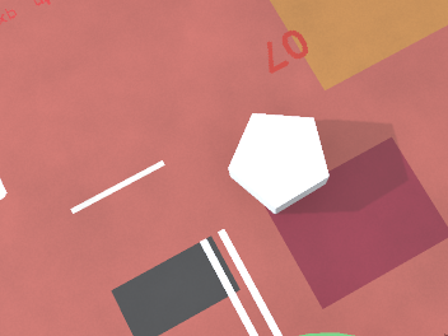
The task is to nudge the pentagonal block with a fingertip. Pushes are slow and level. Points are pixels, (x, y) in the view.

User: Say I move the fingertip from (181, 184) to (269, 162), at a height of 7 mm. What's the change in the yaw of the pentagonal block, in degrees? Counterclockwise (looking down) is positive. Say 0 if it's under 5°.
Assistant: 0
